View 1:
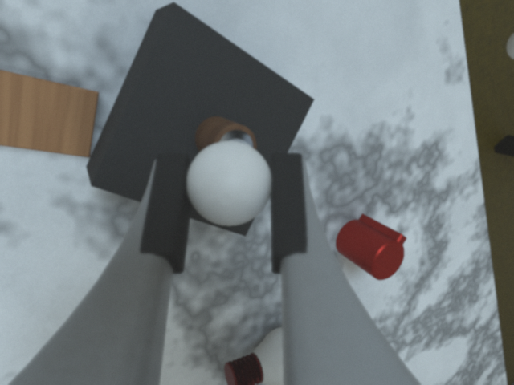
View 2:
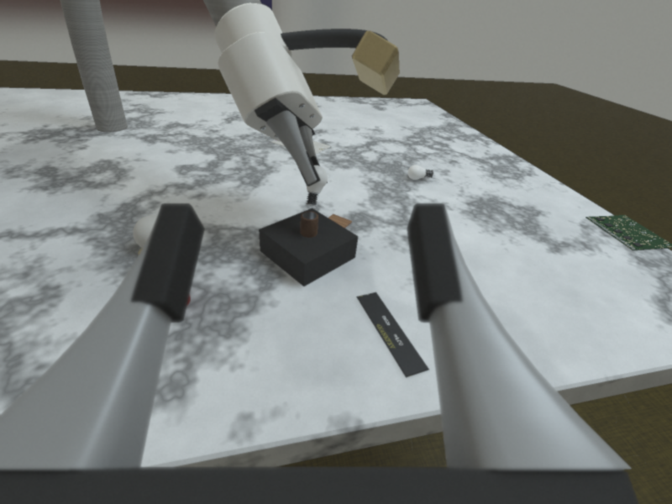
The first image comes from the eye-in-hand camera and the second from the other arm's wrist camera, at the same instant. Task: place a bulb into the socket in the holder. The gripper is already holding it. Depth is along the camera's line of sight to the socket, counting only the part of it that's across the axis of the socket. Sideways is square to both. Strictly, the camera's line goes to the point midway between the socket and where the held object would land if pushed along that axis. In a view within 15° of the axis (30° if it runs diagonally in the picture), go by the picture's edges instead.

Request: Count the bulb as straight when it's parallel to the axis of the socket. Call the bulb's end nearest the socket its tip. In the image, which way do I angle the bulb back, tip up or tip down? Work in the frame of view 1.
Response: Tip down
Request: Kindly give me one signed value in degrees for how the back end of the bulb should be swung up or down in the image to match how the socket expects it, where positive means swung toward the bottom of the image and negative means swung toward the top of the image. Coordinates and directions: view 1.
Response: -15°
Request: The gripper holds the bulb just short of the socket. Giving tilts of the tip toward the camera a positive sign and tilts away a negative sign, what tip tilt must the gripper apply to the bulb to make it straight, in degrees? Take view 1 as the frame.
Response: +24°
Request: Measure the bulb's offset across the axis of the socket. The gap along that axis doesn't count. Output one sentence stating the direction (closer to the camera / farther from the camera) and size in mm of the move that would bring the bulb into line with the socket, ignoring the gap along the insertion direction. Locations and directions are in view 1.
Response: Move it 3 mm farther from the camera.
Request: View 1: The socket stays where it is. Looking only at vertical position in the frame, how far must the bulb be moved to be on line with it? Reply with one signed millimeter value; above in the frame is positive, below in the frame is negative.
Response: +2 mm
